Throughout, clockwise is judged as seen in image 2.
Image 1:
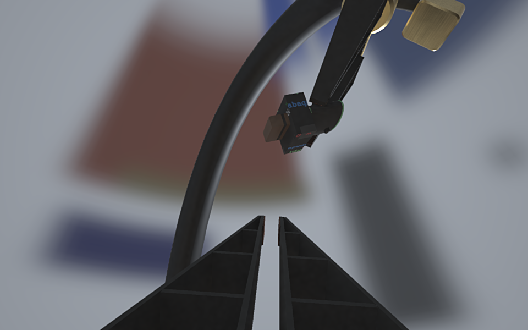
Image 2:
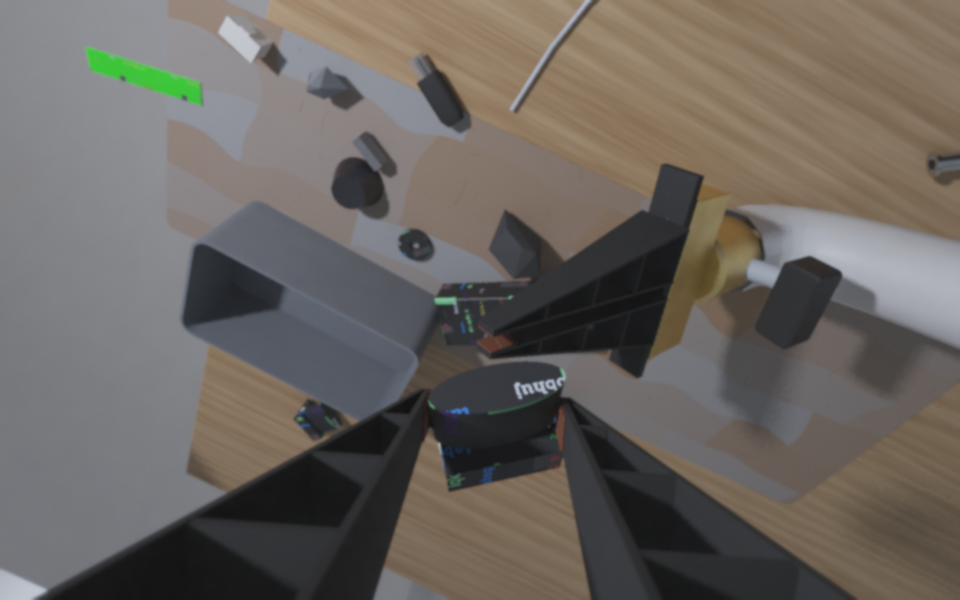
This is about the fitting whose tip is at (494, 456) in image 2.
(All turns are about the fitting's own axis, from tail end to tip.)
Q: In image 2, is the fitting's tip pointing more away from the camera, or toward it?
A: Away
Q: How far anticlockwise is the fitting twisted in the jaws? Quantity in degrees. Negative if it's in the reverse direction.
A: 17
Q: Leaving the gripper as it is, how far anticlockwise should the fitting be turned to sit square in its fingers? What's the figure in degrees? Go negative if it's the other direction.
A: -17
